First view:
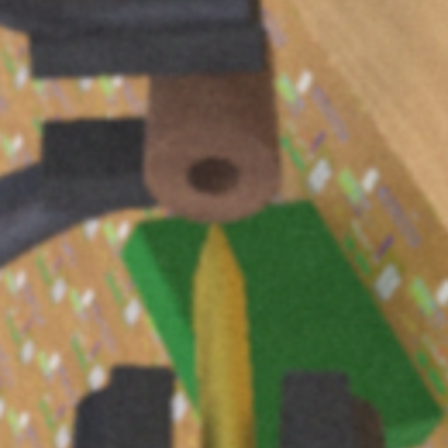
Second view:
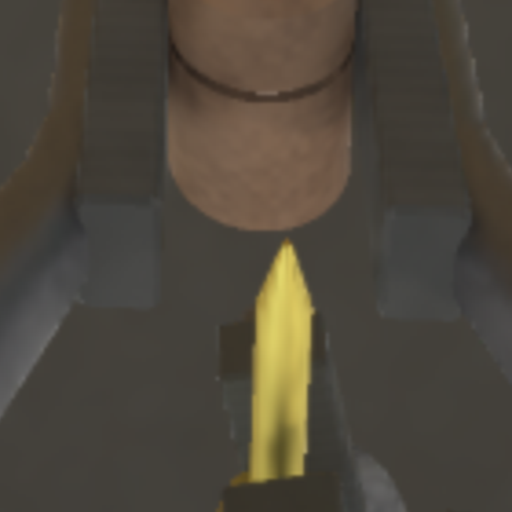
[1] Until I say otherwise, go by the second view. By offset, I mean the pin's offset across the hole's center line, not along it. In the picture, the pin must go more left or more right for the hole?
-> More left
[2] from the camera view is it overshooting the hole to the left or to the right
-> to the right
